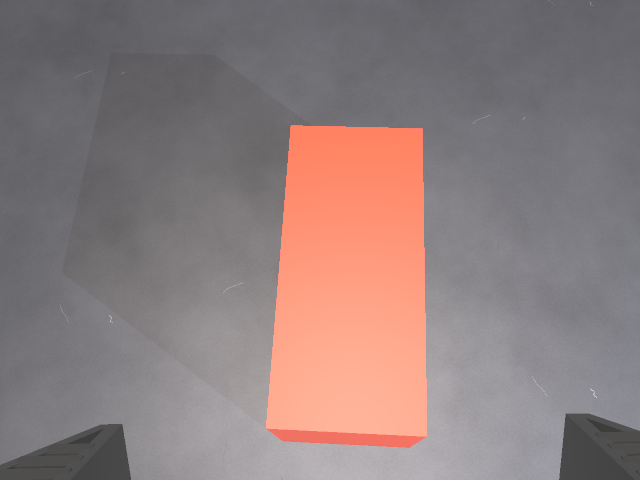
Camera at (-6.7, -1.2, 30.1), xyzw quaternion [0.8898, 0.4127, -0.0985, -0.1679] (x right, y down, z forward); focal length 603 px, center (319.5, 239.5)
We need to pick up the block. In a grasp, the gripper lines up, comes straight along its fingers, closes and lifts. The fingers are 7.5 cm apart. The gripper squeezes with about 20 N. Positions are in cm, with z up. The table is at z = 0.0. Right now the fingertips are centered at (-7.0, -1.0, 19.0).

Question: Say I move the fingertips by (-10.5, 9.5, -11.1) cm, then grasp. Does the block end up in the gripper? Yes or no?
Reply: No

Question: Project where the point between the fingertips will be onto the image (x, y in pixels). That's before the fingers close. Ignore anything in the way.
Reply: (351, 123)

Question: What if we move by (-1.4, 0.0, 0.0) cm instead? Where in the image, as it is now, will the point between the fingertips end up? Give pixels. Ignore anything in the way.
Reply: (293, 399)

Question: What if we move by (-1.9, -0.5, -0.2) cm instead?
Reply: (255, 399)

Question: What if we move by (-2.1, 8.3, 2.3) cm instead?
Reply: (619, 45)

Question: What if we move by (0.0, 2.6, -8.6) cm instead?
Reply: (406, 415)

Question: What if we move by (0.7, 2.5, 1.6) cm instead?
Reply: (496, 380)

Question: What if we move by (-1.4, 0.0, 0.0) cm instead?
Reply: (294, 399)
